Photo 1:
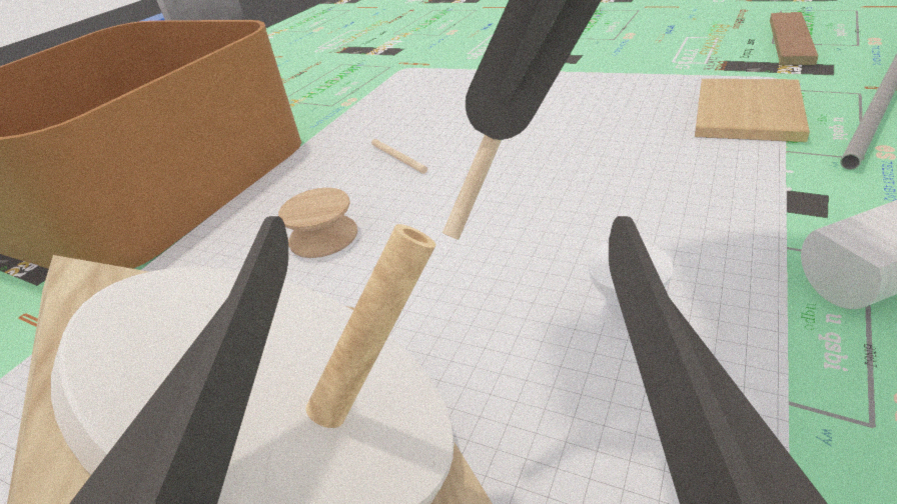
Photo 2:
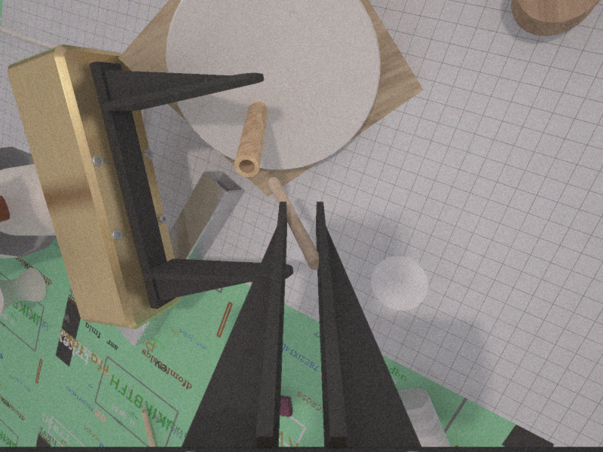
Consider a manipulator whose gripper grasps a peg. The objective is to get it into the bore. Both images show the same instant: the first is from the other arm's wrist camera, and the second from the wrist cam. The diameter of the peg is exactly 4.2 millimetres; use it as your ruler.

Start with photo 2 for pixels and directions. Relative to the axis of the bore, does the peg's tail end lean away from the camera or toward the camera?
toward
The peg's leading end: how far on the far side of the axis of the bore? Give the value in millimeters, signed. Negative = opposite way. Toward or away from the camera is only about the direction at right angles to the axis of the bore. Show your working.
Photo 2: tip at (273, 181), bore at (246, 166)
Photo 1: tip at (450, 236), bore at (415, 235)
Let g be the gap along the axis, d the offset away from photo 2's camera, and s the offset to the right in photo 2
s ≈ 10.9 mm
In photo 2 it looks 3.6 mm out along the axis: 0.54 g + 0.84 d - 0.06 s = 3.6
In photo 1 it looks 3.4 mm out along the axis: 0.96 g - 0.07 d + 0.27 s = 3.4
Solving: g = 0.8 mm, d = 4.5 mm
Answer: 4.5
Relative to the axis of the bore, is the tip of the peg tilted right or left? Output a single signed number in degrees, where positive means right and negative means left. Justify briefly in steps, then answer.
Tip at (273, 181)
50 mm back along its center line: (314, 261)
If it were straight, that would be at (264, 277)
The difference has a component of 46.9 px right
At about 3.4 px/mm, that's 46.9 / 3.4 = 13.8 mm
Its tail end leans asin(13.8 / 50) = 16° that way, so its tip points left
Answer: -16
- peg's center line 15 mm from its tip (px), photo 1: (476, 177)
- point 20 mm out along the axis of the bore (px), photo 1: (458, 152)
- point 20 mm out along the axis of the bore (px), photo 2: (240, 197)
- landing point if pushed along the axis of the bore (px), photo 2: (273, 180)
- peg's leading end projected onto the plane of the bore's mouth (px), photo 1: (448, 239)
